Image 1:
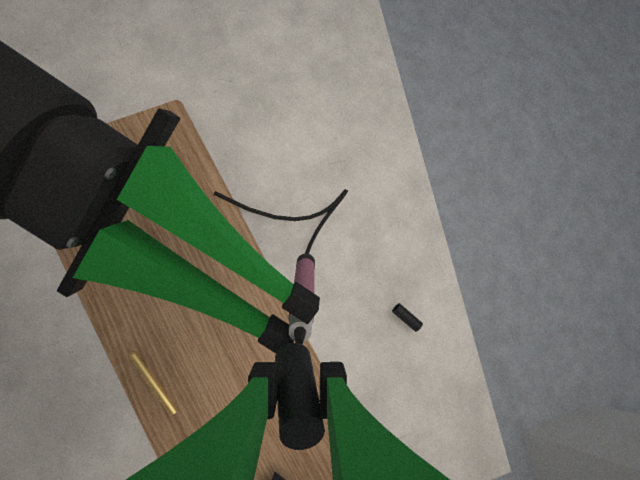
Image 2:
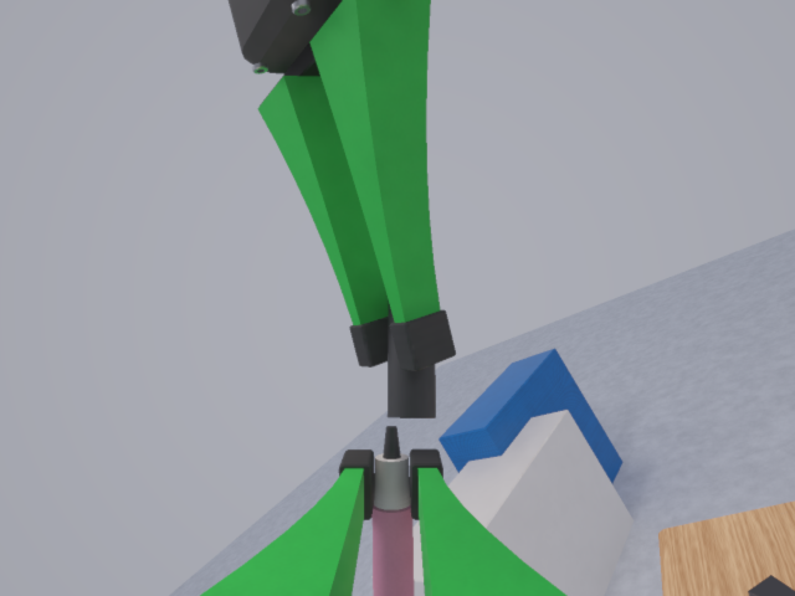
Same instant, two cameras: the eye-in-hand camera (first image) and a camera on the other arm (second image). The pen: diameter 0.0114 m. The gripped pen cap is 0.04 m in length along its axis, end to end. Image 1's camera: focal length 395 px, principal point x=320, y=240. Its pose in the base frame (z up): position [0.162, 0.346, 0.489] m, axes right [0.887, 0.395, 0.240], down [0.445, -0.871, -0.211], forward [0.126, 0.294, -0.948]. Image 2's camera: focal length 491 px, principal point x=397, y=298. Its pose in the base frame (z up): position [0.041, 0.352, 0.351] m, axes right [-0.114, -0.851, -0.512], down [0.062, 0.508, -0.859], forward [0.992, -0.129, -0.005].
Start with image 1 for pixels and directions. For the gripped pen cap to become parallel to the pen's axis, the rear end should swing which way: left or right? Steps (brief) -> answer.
Leading end at x=292, y=357
30 mm back along its center line: x=299, y=410
If it were straight, that would be at x=287, y=403
The difference has a component of 12.3 px right
At about 2.81 px/mm, that's 12.3 / 2.81 = 4.4 mm
Its rear end leans asin(4.4 / 30) = 8° that way, so its leading end points left
=> left
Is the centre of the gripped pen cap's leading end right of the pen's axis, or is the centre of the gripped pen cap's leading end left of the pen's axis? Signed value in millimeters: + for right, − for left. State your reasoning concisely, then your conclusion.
Leading end at x=292, y=357, pen at x=299, y=342
Gap along the axis ≈ 2.4 mm
Pushed straight on, it lands at x=293, y=354
Its miss has a component of 5.1 px left
Scale that way ≈ 2.32 px/mm
Offset = 5.1 / 2.32 = 2.2 mm
=> -2.2
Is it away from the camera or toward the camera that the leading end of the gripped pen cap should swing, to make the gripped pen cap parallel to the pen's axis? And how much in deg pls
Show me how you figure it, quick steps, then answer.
If it were straight, the gripped pen cap would be seen about 32° from end-on
It's seen about 38° from end-on
Its rear end leans 38 - 32 = 6° away from the camera, so its leading end points toward the camera
=> away, 6 degrees
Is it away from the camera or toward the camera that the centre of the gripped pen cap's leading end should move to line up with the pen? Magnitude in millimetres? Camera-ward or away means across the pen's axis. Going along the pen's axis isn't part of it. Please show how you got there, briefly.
Image 1: leading end at x=292, y=357, pen at x=299, y=342
Image 2: leading end at x=411, y=418, pen at x=391, y=426
Let g be the gap along the axis, d the offset away from image 1's camera, and s the offset to the right in image 1
s ≈ -2.2 mm
In image 1 it looks 6.4 mm out along the axis: 0.49 g + 0.87 d + 0.01 s = 6.4
In image 2 it looks 2.5 mm out along the axis: 0.98 g + 0.09 d + 0.17 s = 2.5
Solving: g = 2.4 mm, d = 6.0 mm
=> toward, 6.0 mm
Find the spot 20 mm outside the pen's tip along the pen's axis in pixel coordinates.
x=297, y=369
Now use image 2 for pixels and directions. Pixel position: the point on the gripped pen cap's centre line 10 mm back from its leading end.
x=411, y=385
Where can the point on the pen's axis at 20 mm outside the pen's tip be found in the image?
x=390, y=362
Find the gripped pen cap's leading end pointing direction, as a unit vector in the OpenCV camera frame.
[-0.01, 0.97, -0.24]
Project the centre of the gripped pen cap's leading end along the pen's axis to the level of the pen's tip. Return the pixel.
x=411, y=425
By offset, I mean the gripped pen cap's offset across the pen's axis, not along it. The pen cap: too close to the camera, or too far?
Too far
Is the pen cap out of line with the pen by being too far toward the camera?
No
